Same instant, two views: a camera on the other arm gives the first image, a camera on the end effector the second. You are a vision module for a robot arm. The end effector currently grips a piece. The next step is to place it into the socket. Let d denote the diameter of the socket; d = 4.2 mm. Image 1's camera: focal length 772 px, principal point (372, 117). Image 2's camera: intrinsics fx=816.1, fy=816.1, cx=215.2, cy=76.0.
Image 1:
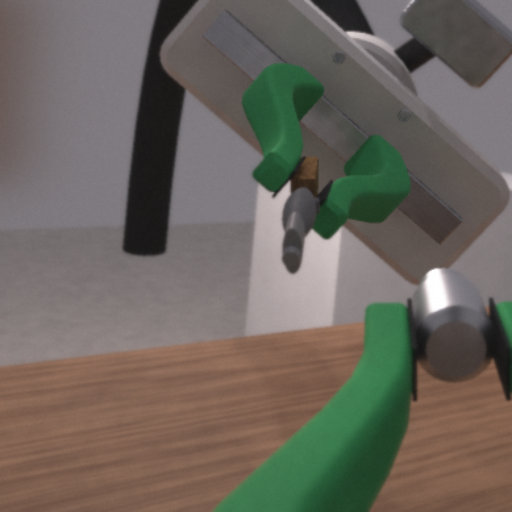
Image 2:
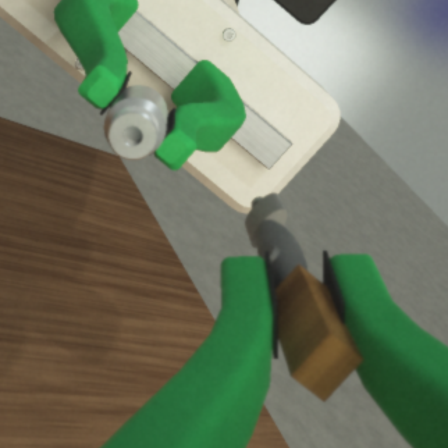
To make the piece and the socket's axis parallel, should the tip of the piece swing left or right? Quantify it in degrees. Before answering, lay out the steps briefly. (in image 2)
Tip at (258, 203)
50 mm back along its center line: (303, 309)
If it were straight, that would be at (286, 310)
The difference has a component of 16.2 px right
At about 6.39 px/mm, that's 16.2 / 6.39 = 2.5 mm
Its back end leans asin(2.5 / 50) = 3° that way, so its tip points left
Answer: 3° right
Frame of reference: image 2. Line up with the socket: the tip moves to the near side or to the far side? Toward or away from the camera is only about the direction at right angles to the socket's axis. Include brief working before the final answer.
Image 2: tip at (258, 203), socket at (132, 136)
Image 1: tip at (290, 259), socket at (443, 293)
Let g be the gap along the axis, d the offset away from image 2's camera, and s the offset to the right in image 2
s ≈ 26.5 mm
In image 2 it looks 7.5 mm out along the axis: 0.26 g + 0.92 d - 0.28 s = 7.5
In image 1 it looks 12.5 mm out along the axis: 0.39 g - 0.53 d + 0.76 s = 12.5
Solving: g = 1.8 mm, d = 15.7 mm
Answer: Near side
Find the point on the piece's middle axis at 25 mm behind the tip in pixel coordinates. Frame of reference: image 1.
(298, 218)
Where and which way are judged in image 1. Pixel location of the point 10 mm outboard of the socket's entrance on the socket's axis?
(439, 275)
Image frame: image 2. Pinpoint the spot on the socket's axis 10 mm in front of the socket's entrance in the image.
(129, 148)
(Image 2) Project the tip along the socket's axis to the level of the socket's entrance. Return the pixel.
(258, 200)
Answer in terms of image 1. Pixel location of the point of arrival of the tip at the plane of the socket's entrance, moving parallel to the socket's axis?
(289, 263)
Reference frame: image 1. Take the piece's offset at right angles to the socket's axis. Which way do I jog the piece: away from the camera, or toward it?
away
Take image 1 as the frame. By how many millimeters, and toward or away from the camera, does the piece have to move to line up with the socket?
5.3 mm away from the camera.
